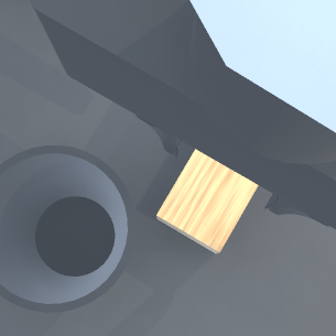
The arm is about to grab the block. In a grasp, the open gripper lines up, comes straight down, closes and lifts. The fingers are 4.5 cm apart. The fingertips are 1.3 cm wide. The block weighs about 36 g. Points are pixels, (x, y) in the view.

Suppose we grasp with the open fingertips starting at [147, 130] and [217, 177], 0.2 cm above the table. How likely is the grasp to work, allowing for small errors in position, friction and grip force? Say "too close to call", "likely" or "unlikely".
unlikely
